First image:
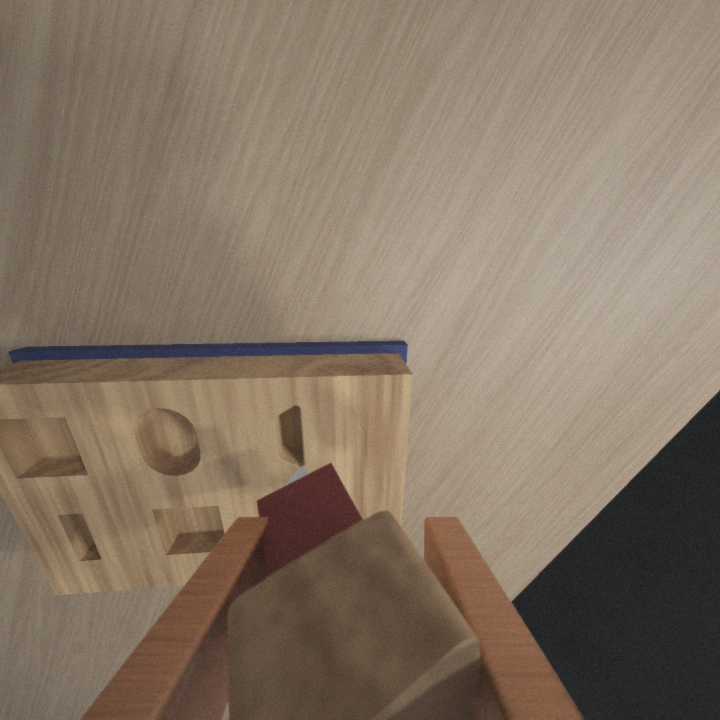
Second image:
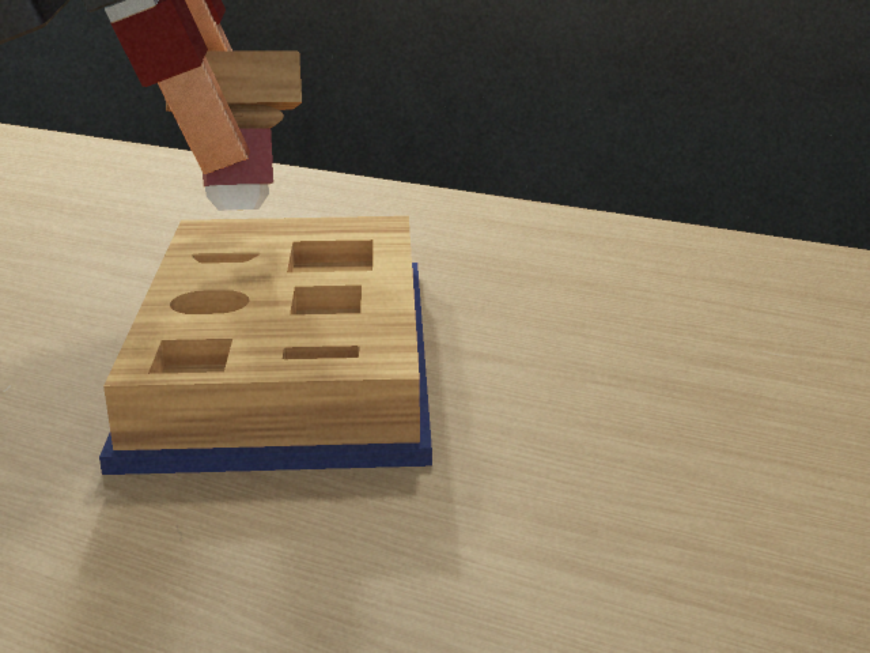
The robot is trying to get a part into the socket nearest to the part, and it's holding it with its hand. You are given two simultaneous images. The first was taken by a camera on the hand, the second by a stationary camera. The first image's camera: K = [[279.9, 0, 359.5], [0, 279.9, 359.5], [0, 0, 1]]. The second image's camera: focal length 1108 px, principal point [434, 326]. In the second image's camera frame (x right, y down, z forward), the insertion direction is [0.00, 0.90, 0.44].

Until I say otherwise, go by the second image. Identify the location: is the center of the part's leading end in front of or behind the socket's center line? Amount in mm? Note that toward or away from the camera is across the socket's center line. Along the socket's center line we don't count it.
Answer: Behind, 5.3 mm
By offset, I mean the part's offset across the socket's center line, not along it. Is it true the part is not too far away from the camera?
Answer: No
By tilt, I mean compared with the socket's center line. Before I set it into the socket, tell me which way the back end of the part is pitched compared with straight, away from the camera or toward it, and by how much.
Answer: Away from the camera by 20°
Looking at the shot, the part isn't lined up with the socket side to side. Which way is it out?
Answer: Right
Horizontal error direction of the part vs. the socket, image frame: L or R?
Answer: R
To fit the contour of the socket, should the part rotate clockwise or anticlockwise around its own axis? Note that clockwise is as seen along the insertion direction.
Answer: Clockwise
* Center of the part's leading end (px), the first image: [301, 489]
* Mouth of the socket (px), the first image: [289, 438]
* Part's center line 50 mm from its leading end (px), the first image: [365, 674]
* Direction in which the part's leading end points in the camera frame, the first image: [-0.42, -0.29, 0.86]
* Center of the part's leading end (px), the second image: [239, 209]
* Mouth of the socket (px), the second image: [224, 257]
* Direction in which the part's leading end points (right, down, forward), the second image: [0.04, 0.99, 0.09]
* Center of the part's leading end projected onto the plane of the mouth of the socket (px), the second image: [243, 251]
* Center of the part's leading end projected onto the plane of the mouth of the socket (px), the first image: [306, 452]
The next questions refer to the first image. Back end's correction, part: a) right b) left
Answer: b
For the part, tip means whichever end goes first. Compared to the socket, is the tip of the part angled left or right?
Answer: Left.
